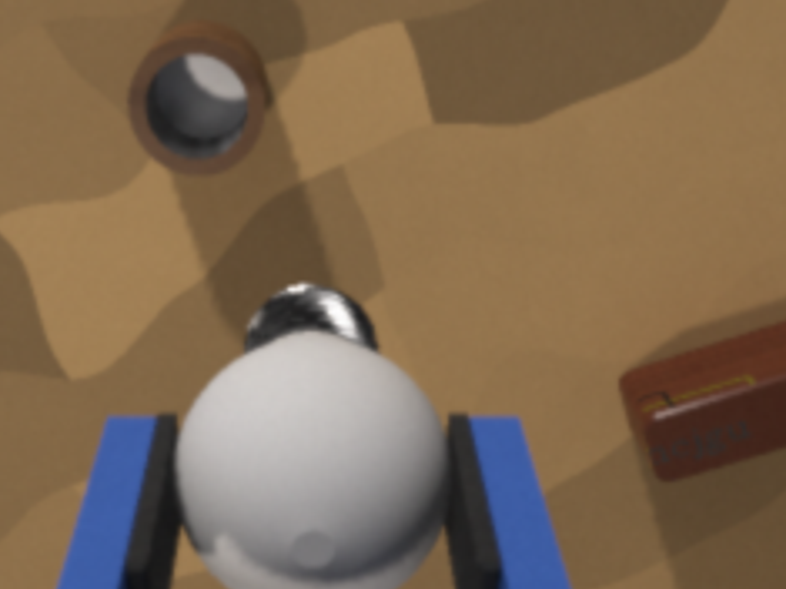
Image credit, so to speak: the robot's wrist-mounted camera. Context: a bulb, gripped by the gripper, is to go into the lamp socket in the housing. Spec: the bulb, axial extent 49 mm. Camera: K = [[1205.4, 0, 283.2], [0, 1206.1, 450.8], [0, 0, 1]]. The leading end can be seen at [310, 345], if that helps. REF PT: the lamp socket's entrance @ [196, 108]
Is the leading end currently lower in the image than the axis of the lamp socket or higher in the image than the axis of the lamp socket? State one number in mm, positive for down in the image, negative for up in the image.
+13.3
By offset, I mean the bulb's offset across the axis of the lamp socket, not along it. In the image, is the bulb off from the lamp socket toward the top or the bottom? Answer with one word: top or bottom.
bottom
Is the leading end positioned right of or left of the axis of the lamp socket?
Right
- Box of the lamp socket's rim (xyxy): [145, 54, 247, 159]
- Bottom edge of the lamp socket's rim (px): [198, 159]
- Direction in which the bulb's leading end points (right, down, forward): [0.02, -0.46, 0.89]
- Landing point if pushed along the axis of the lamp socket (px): [308, 181]
